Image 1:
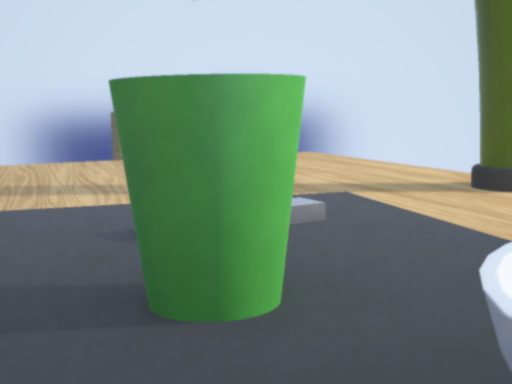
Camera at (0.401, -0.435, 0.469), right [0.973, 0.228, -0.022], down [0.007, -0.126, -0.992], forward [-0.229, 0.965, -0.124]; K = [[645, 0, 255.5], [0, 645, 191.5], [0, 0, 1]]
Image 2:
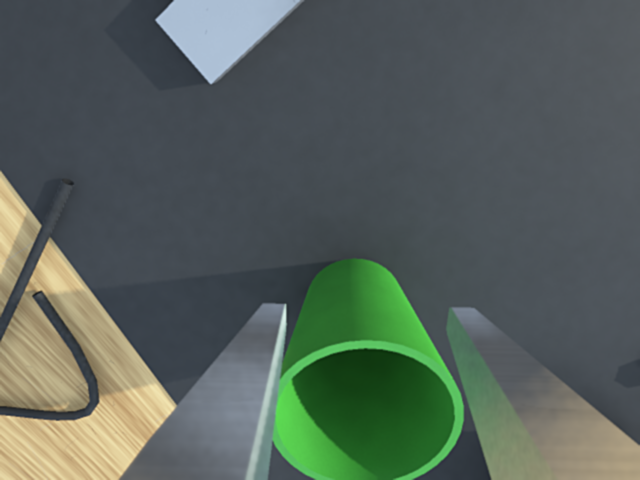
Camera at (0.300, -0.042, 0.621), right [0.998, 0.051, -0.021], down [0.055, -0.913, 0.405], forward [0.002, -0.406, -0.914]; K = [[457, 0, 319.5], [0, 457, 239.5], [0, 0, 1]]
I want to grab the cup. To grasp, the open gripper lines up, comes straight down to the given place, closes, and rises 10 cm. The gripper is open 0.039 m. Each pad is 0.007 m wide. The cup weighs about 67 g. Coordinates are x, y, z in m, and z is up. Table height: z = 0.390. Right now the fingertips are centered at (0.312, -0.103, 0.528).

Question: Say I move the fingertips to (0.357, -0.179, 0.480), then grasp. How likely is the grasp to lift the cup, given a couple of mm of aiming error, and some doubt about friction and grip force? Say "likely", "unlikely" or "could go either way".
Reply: could go either way
